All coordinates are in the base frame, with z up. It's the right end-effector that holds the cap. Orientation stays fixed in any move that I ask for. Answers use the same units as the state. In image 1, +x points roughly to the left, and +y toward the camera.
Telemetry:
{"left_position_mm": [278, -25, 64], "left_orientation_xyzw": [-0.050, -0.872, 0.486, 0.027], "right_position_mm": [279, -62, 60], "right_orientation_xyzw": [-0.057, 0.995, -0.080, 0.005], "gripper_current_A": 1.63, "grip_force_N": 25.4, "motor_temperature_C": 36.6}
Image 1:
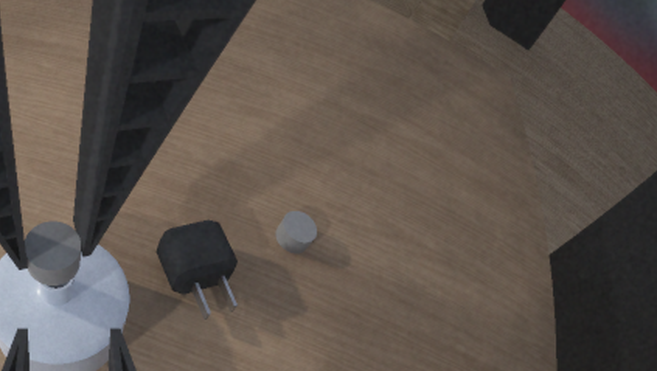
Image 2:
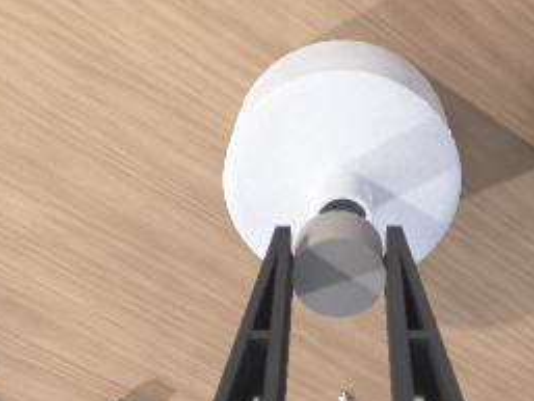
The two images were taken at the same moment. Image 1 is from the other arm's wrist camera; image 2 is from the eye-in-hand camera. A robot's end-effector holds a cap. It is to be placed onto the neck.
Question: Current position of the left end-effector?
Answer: [278, -25, 64]
